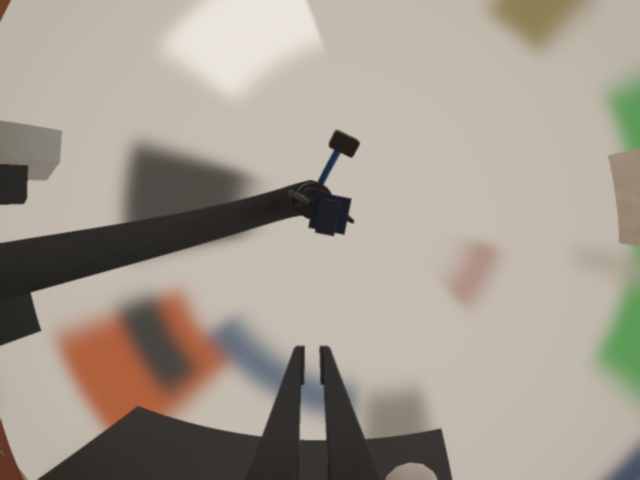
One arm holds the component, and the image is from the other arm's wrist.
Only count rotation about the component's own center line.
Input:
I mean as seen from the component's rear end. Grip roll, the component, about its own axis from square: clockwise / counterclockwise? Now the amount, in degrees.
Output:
Clockwise, 12°
